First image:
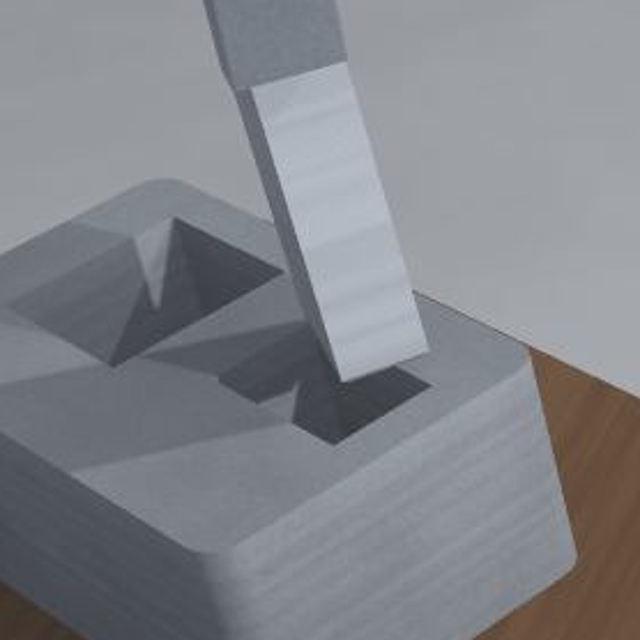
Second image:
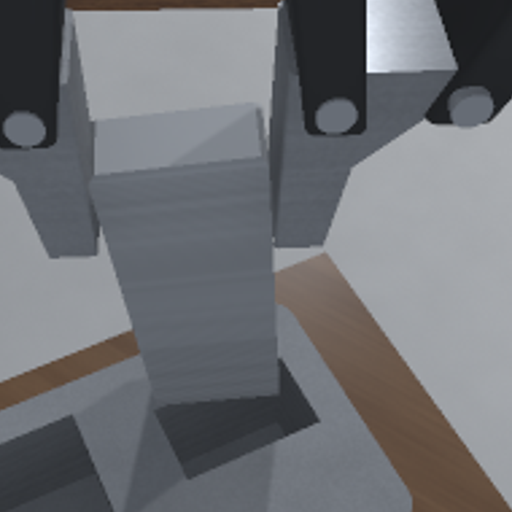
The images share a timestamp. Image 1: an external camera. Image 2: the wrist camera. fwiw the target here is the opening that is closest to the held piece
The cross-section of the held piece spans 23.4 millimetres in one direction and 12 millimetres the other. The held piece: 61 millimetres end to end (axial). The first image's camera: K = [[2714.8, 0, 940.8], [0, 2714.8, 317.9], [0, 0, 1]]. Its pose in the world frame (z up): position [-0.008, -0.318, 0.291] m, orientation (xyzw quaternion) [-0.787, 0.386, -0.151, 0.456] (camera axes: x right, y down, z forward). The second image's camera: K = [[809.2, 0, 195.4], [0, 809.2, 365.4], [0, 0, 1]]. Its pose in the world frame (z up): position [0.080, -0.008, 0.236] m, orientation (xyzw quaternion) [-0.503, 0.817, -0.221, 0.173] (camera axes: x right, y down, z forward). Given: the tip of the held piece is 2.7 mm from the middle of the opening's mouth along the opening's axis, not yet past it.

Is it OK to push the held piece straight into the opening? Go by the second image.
No. Tilt the held piece's upper end 2.8° right, pivoting on its leading end. Turn it 22.1° counterclockwise, as seen from its upper end. Shift the held piece 3.4 mm right and 7.7 mm closer to the camera. Then push it straight in.
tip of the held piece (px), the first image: (365, 335)
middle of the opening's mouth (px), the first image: (321, 382)
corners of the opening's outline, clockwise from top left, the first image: (211, 379), (309, 322), (432, 385), (333, 446)
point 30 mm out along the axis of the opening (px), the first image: (265, 188)
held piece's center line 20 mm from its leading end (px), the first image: (326, 206)
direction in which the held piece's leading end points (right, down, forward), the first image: [0.15, 0.85, 0.50]
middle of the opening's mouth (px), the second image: (236, 416)
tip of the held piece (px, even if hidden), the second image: (216, 375)
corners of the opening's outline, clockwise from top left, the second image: (153, 410), (280, 357), (320, 421), (187, 480)
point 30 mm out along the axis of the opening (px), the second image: (232, 326)
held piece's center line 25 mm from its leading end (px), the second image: (203, 300)
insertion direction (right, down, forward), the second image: [0.06, 0.53, 0.84]
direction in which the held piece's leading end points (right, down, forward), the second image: [0.11, 0.52, 0.85]
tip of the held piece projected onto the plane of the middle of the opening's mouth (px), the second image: (217, 382)
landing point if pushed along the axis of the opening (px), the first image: (370, 352)
